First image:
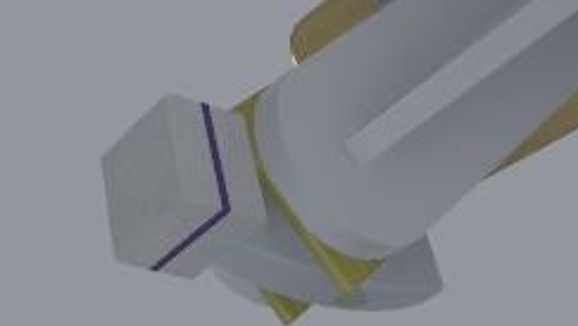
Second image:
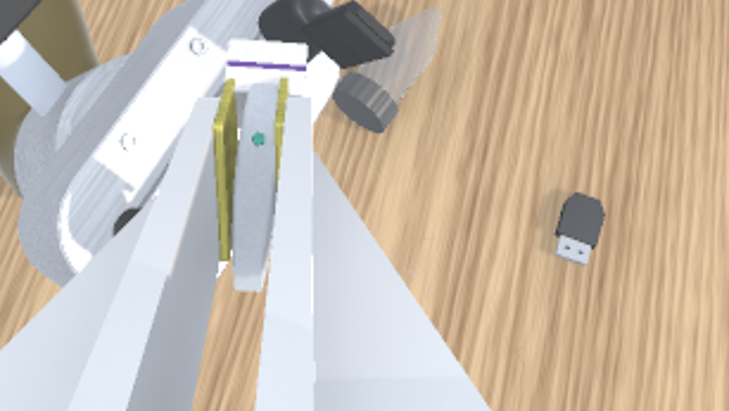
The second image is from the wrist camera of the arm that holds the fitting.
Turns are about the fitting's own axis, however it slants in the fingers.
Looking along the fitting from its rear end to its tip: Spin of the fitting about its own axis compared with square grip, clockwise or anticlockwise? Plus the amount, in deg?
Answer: 3.8° clockwise
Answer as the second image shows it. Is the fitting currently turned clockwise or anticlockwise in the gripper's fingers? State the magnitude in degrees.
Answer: 3.8° clockwise
